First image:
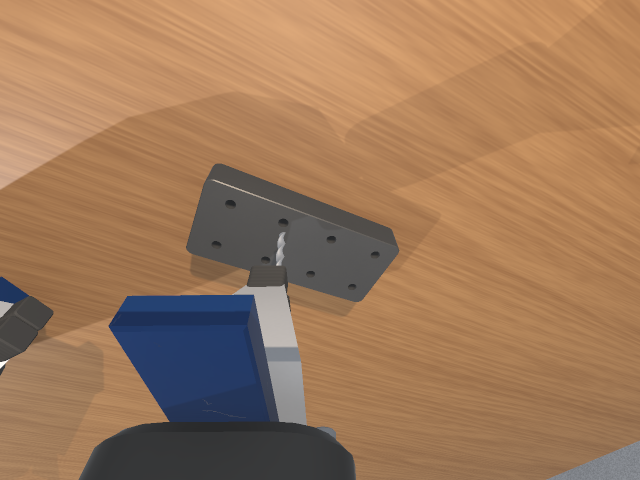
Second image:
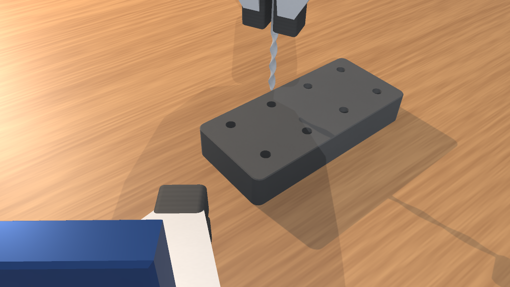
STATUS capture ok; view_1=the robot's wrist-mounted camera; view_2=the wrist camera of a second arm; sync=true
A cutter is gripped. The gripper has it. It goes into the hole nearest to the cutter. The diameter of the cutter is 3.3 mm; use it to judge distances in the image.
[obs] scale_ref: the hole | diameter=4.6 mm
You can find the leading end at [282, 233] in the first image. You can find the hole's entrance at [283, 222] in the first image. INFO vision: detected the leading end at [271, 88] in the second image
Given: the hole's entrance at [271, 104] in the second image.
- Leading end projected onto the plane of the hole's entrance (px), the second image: [270, 103]
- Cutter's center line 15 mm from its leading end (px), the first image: [280, 257]
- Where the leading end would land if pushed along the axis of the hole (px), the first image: [283, 222]
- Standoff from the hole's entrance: 9.0 mm
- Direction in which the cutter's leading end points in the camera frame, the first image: [-0.04, -0.60, 0.80]
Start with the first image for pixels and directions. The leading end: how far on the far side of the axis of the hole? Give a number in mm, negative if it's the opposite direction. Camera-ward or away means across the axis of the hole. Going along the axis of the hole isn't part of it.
-0.5
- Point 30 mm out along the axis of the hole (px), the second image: [274, 48]
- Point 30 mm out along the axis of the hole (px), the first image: [279, 268]
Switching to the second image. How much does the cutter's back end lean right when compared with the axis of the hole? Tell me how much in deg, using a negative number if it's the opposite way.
0
